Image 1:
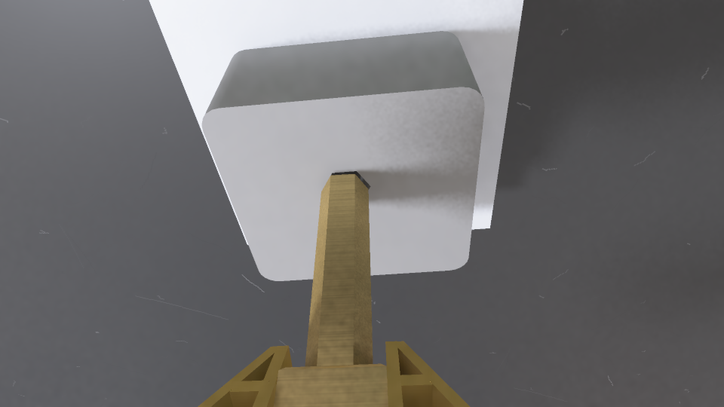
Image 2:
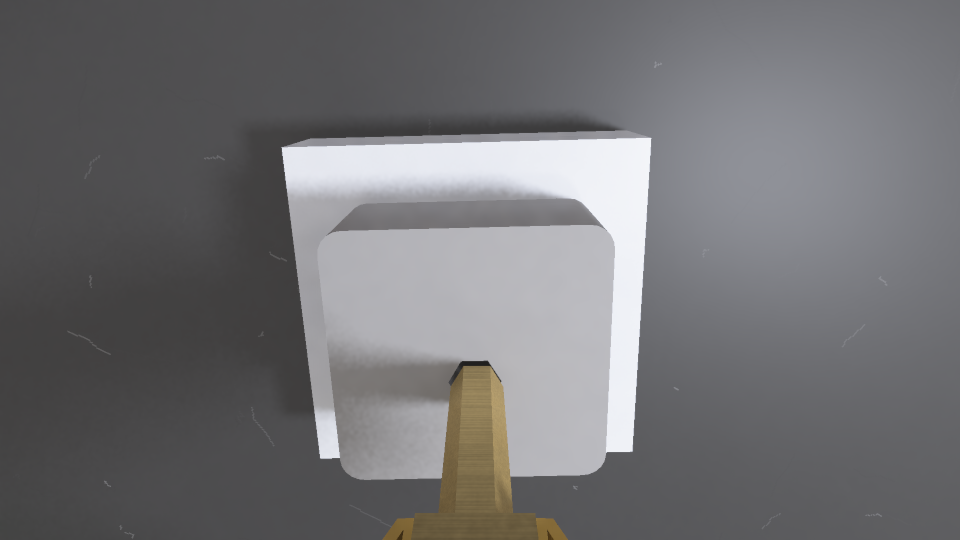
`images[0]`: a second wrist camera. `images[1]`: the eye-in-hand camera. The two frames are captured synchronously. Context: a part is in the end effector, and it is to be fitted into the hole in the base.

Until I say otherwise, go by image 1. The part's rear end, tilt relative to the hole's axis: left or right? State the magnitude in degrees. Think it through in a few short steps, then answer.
Tip at (344, 189)
50 mm back along its center line: (339, 338)
If it were straight, that would be at (339, 338)
The difference has a component of 0.0 px right
At about 4.57 px/mm, that's 0.0 / 4.57 = 0.0 mm
Its rear end leans asin(0.0 / 50) = 0° that way
So: 0°
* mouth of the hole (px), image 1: (346, 188)
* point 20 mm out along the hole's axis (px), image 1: (345, 236)
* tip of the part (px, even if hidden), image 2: (477, 385)
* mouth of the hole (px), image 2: (475, 381)
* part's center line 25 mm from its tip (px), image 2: (476, 438)
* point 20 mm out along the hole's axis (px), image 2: (474, 421)
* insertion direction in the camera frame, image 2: [0.00, -0.30, 0.95]
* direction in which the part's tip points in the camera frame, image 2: [0.00, -0.30, 0.95]
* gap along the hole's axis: 1.1 mm
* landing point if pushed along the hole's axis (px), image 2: (477, 383)
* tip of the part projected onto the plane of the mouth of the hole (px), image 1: (344, 186)
